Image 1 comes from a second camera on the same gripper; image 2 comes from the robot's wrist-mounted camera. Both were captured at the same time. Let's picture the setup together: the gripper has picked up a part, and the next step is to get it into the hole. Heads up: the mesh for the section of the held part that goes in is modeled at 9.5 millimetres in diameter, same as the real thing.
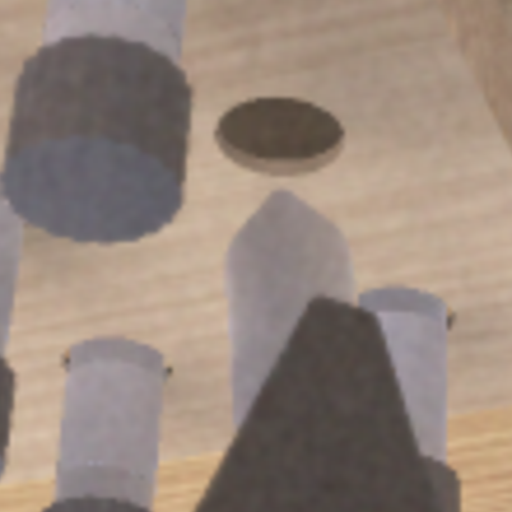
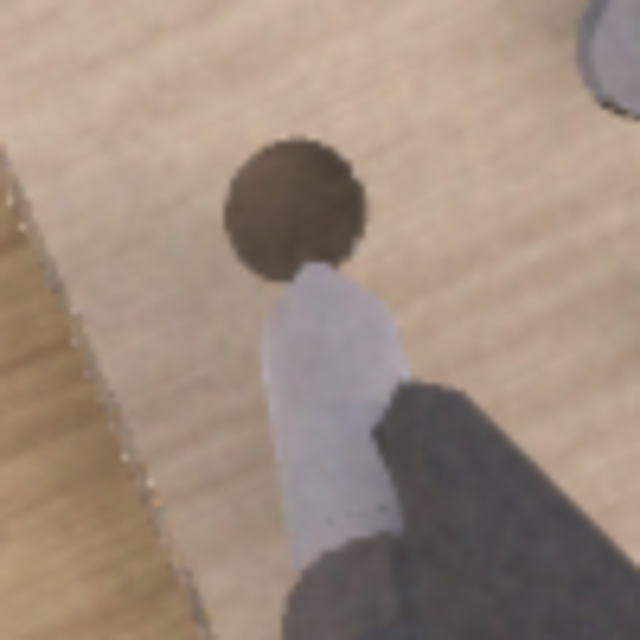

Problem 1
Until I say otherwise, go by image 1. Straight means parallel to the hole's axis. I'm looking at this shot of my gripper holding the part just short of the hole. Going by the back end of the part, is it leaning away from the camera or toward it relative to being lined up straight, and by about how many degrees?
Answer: Toward the camera, 23°
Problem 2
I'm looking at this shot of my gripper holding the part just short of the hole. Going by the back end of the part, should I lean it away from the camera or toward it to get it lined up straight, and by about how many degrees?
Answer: Away from the camera, 23°
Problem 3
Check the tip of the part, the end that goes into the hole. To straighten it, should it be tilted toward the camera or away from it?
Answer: Toward the camera
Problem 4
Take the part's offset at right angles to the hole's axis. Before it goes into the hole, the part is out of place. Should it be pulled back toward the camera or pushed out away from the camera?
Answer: Pushed out
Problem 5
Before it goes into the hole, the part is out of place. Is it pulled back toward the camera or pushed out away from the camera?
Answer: Pulled back
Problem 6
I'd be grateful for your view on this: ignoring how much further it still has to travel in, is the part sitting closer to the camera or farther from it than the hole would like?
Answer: closer
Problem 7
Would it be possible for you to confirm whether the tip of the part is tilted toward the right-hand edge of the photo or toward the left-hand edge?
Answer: It is tilted toward the left-hand edge.
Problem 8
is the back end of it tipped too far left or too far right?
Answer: right
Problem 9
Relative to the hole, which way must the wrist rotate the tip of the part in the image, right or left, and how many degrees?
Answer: Right, 5 degrees
